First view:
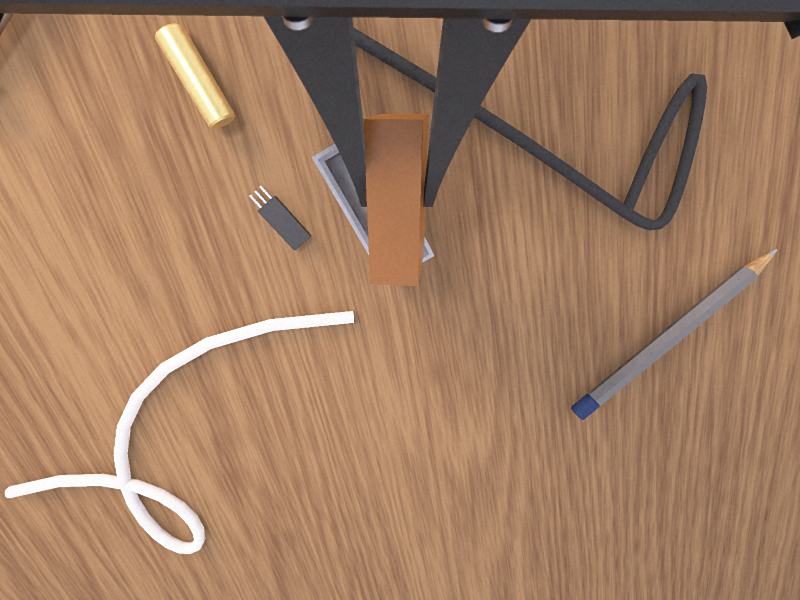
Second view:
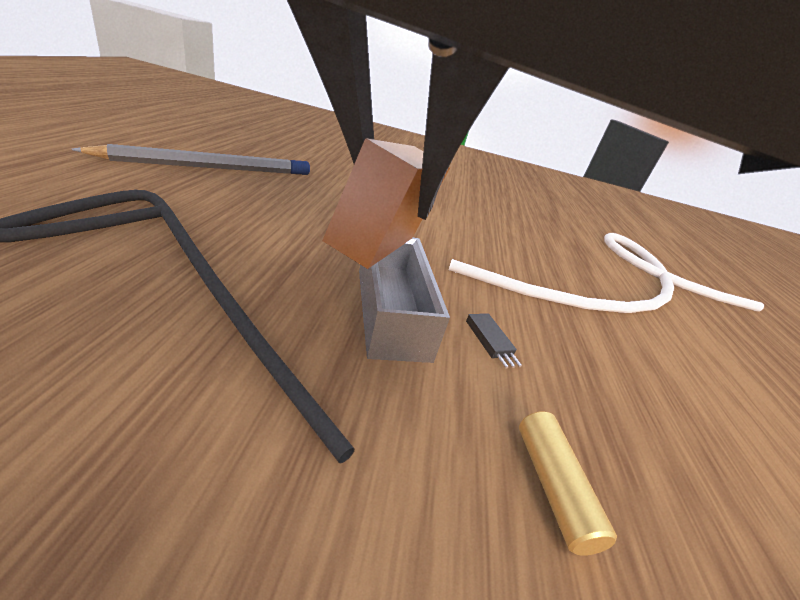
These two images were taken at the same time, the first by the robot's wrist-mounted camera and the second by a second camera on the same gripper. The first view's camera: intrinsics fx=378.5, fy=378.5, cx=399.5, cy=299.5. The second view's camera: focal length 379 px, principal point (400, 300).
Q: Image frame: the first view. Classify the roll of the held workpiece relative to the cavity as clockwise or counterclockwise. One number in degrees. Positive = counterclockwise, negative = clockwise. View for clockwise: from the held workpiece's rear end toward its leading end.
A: -29

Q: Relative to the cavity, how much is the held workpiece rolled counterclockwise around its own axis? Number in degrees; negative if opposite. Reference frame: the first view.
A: -29

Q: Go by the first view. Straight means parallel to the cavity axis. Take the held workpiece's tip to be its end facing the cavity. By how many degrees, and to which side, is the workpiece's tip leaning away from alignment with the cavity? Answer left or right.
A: 12 degrees, right

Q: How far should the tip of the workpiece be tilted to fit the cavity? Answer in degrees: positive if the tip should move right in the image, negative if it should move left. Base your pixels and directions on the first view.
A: -12°

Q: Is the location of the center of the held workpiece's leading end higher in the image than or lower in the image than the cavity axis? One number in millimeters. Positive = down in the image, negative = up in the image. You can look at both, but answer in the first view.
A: -9.8

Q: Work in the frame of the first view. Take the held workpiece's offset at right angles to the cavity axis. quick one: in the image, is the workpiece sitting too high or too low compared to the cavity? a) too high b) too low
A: a

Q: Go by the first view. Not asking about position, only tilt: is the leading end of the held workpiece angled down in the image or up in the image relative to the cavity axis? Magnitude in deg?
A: Up, 10°

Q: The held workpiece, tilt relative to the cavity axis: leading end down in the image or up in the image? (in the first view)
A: Up

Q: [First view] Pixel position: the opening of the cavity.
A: (376, 209)

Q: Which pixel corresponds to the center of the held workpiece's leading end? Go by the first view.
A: (404, 188)

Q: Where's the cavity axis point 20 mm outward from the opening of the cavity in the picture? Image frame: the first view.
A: (377, 213)

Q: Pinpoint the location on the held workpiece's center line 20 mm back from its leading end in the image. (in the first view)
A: (399, 199)

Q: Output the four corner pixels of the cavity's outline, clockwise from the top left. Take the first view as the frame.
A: (323, 161), (363, 137), (424, 252), (387, 272)

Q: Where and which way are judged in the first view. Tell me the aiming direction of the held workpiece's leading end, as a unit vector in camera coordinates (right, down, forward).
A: [0.12, -0.48, 0.87]

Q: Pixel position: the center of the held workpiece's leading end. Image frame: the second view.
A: (374, 239)

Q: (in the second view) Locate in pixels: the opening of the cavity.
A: (402, 268)

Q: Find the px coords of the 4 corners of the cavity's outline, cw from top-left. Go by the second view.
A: (374, 235), (413, 240), (438, 310), (386, 305)

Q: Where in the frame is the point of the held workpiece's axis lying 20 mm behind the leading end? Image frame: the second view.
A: (396, 194)

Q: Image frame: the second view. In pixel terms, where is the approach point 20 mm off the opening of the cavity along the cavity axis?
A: (412, 226)

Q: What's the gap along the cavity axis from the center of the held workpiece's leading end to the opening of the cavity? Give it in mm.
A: 13.3 mm

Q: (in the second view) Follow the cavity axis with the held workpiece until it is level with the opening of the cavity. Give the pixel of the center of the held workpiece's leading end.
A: (368, 267)

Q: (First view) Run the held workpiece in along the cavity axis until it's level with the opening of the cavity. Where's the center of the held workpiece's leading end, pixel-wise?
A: (401, 187)

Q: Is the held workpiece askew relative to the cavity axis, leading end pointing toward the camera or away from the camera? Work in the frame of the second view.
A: Toward

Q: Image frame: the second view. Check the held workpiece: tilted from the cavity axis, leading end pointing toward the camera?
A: Yes
